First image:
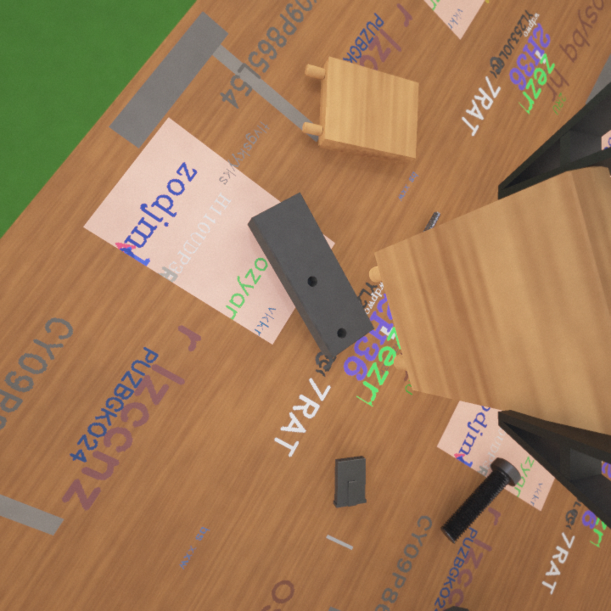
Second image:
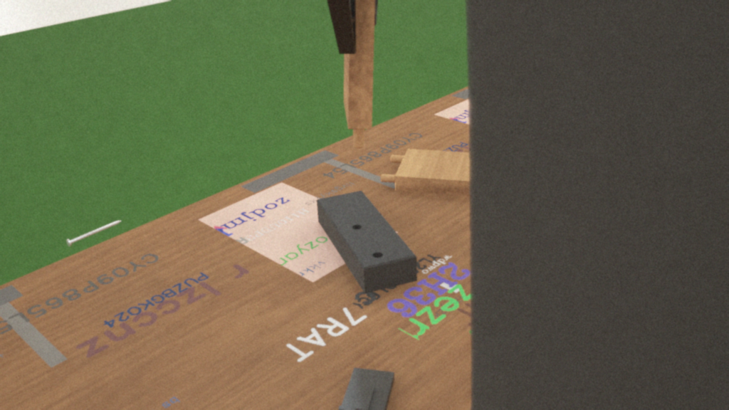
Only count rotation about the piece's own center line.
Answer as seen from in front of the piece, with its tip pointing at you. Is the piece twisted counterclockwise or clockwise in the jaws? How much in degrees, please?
15° clockwise
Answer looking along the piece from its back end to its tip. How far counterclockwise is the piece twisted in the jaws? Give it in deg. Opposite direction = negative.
15
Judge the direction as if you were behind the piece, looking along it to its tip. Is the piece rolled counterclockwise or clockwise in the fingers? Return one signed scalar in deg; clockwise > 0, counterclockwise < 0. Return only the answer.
-15
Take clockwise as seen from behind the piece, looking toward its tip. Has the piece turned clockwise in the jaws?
No
